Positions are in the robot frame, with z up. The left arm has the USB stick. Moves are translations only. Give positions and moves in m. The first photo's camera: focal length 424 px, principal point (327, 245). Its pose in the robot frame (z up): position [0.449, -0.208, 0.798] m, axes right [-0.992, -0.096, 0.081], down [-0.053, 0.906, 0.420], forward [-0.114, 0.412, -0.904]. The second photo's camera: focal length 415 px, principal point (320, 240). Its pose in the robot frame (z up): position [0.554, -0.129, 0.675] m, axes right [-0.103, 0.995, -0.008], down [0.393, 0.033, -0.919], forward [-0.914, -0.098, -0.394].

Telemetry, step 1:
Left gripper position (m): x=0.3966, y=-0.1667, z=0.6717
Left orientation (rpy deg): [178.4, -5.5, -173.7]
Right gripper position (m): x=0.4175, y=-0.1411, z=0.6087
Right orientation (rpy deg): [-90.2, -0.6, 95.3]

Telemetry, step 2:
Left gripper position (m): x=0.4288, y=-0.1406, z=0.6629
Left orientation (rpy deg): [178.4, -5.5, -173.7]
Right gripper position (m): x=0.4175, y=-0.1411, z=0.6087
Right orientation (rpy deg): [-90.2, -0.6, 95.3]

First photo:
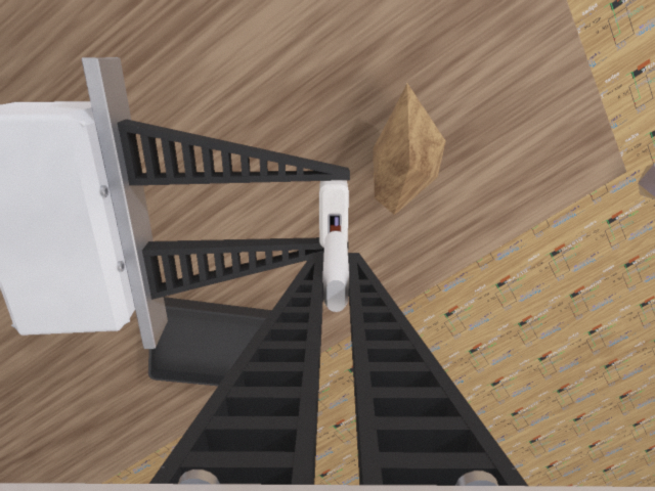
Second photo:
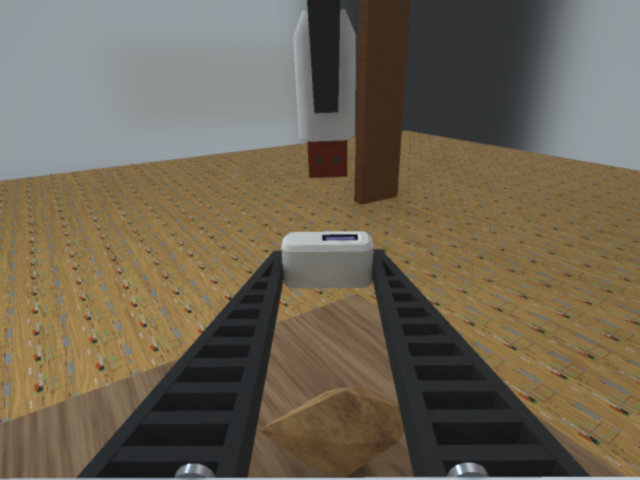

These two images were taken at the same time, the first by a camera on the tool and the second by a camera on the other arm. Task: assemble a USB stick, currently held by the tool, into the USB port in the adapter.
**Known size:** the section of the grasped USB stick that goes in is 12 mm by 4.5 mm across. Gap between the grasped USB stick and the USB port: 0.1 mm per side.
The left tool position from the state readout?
x=0.4288, y=-0.1406, z=0.6629
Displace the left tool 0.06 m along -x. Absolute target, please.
x=0.3688, y=-0.1406, z=0.6629
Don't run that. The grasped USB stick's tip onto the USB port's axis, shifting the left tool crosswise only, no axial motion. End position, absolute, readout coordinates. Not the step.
x=0.4286, y=-0.1367, z=0.6629
